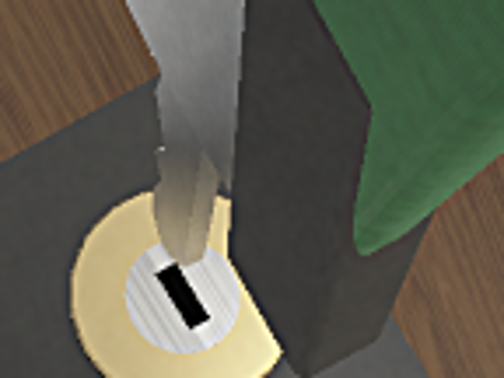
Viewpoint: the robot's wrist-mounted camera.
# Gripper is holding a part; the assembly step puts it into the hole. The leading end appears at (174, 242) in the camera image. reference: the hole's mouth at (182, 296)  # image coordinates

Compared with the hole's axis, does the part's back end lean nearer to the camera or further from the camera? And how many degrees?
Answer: 4.5 degrees nearer
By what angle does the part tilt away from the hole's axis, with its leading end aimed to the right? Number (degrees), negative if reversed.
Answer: -2.5
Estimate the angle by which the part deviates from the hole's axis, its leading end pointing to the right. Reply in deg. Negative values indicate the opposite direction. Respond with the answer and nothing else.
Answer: -2.5
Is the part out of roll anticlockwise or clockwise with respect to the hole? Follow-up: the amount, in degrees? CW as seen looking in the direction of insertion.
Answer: 1.9 degrees clockwise
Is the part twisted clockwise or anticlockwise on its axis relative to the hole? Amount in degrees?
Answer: 1.9 degrees clockwise
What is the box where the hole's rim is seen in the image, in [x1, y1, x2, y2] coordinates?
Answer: [154, 261, 210, 330]
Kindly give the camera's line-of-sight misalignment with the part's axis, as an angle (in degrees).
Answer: 20.0
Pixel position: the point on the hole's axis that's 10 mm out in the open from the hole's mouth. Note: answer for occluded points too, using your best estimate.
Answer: (183, 257)
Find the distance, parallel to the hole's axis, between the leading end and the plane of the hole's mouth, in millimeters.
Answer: 13.3 mm
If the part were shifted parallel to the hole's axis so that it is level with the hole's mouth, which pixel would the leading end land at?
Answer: (174, 295)
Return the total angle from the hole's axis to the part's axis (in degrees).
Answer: 5.1
